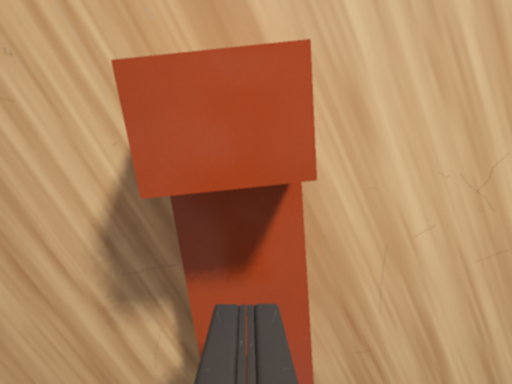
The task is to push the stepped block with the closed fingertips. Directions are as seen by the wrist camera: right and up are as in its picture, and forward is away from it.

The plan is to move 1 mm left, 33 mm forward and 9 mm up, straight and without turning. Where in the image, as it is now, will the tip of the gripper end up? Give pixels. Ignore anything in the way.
[246, 271]

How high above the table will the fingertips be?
0 mm

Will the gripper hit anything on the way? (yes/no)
yes
